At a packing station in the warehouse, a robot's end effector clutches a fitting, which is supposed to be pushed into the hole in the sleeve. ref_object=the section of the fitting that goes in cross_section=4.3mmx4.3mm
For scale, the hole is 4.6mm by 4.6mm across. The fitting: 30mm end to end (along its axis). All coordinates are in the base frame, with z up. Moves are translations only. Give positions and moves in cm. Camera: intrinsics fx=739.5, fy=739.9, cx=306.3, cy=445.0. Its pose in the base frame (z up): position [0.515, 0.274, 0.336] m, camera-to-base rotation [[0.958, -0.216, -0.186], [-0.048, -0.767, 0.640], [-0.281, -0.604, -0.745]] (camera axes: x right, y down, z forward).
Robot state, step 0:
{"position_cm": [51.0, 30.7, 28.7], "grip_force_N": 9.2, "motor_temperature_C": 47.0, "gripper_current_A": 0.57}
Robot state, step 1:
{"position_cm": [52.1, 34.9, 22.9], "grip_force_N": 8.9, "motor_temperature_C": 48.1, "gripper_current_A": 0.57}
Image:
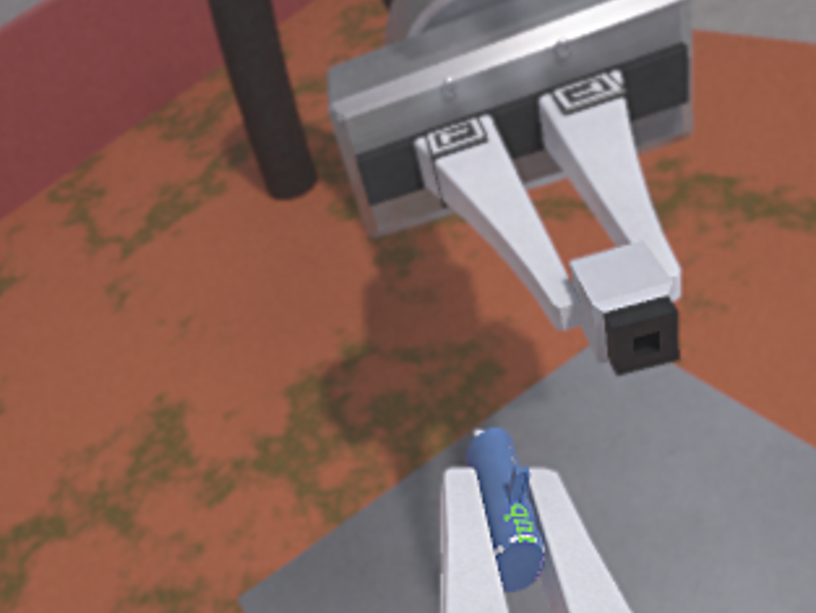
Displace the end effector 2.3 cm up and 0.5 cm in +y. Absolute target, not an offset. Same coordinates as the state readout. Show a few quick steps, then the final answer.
Now at [52.1, 34.9, 22.9]
Move by [0.0, 0.5, 2.3]
x: 52.1 + 0.0 = 52.1
y: 34.9 + 0.5 = 35.4
z: 22.9 + 2.3 = 25.2
=> [52.1, 35.4, 25.2]
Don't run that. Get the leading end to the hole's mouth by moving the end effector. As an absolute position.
[55.4, 36.3, 22.9]
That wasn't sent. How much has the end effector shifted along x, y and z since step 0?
[1.1, 4.2, -5.8]
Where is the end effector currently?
[52.1, 34.9, 22.9]
